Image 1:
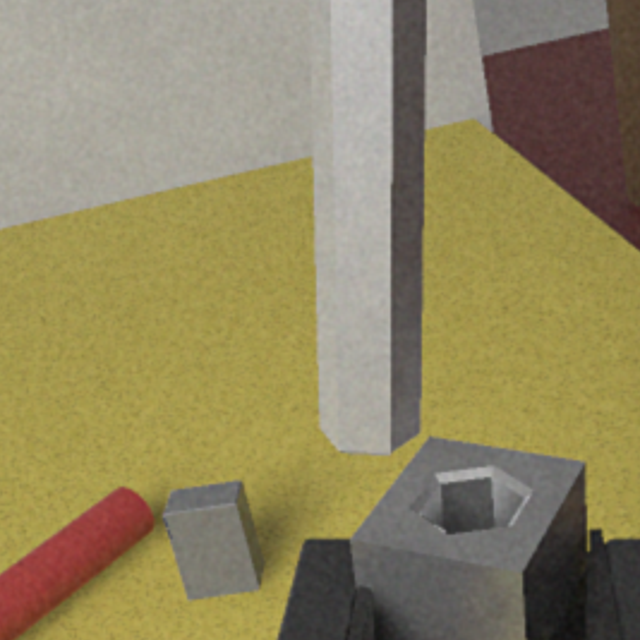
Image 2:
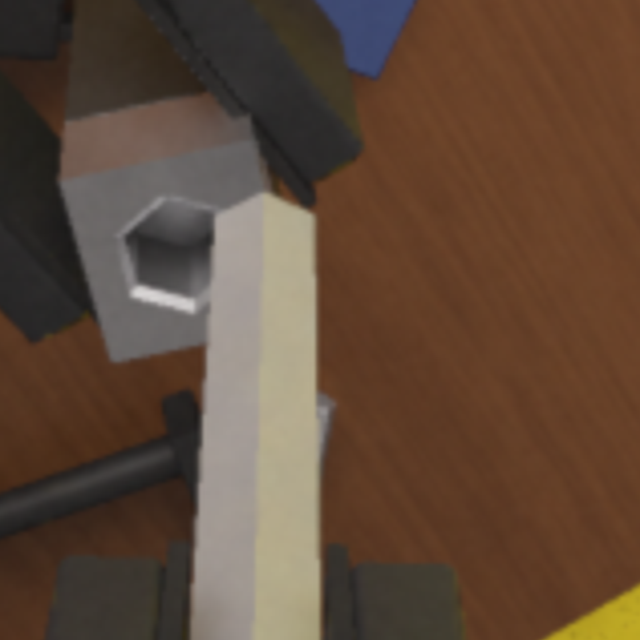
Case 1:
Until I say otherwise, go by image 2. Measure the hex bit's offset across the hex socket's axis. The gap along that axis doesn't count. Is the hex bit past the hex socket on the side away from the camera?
No
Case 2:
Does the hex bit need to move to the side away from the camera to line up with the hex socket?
Yes
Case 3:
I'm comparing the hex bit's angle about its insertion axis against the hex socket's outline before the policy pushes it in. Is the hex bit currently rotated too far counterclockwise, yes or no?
No.
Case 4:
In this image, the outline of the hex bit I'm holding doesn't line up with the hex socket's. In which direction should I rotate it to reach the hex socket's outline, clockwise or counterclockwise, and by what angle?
Counterclockwise, 11°.
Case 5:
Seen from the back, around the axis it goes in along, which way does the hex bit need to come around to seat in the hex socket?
Counterclockwise
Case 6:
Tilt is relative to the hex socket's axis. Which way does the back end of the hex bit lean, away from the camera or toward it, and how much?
Away from the camera, 5 degrees.
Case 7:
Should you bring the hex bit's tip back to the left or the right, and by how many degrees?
The left, 3°
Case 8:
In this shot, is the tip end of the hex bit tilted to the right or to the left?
It's tilted to the right.
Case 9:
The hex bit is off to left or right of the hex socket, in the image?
Right
